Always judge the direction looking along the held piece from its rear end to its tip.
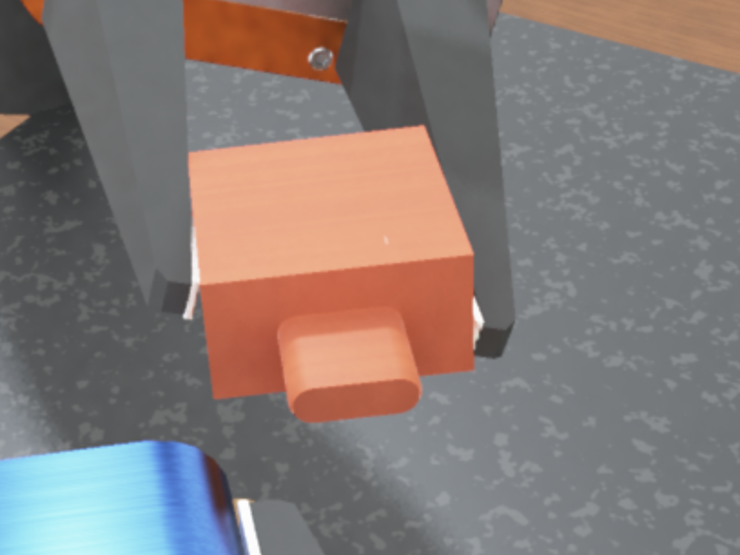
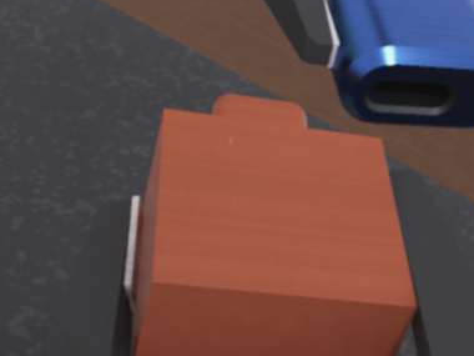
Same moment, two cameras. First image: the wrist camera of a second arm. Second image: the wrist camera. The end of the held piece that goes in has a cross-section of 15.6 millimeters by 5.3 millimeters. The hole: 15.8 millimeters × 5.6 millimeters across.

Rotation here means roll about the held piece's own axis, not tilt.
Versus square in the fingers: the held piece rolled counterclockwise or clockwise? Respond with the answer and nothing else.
clockwise

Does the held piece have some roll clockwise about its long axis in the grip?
yes

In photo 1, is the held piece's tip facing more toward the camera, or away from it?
toward
